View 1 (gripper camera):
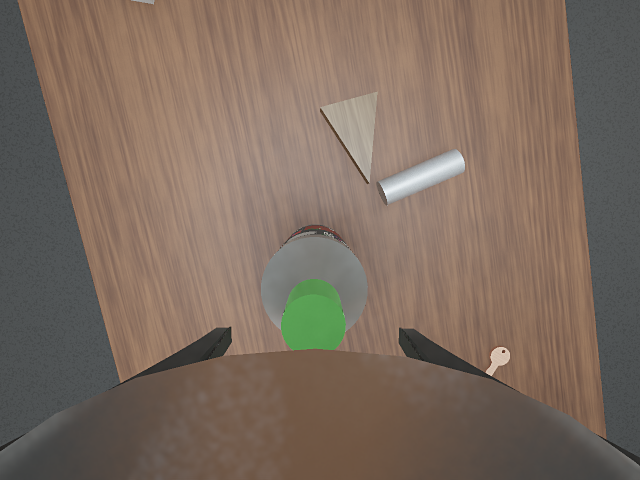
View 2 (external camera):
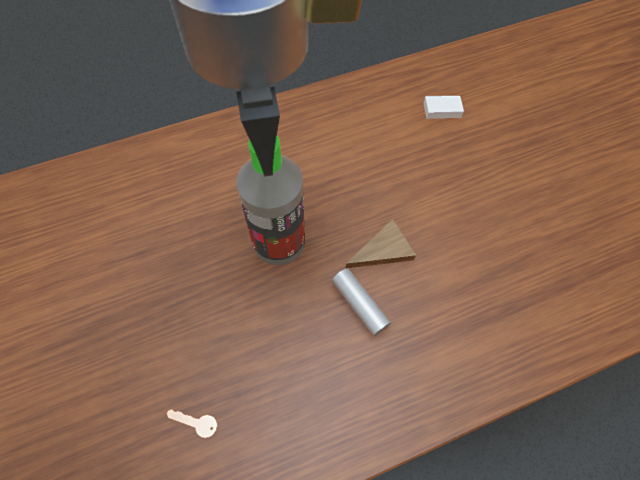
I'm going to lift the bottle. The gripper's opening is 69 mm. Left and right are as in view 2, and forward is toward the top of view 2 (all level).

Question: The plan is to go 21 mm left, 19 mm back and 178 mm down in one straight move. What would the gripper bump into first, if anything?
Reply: The bottle
